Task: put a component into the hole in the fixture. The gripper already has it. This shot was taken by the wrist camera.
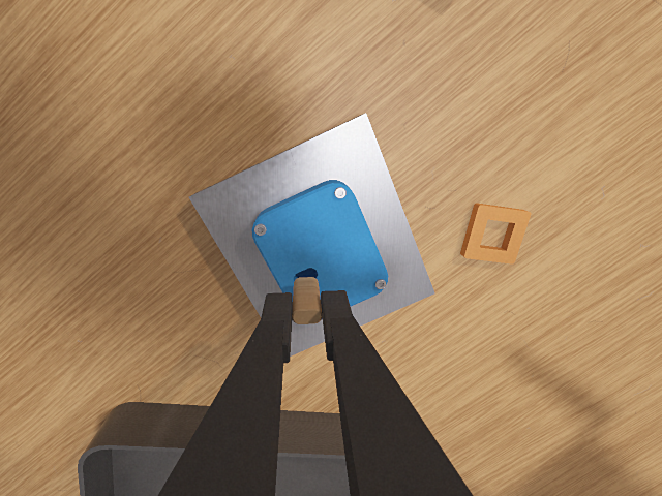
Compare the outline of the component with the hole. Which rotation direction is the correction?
Counterclockwise
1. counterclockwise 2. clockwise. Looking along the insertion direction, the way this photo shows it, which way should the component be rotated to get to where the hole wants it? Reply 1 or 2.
1
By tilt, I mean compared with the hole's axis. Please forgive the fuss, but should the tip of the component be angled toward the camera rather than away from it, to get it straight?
Yes
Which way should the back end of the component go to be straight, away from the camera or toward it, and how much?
Away from the camera, 3 degrees.
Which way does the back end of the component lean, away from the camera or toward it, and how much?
Toward the camera, 3 degrees.
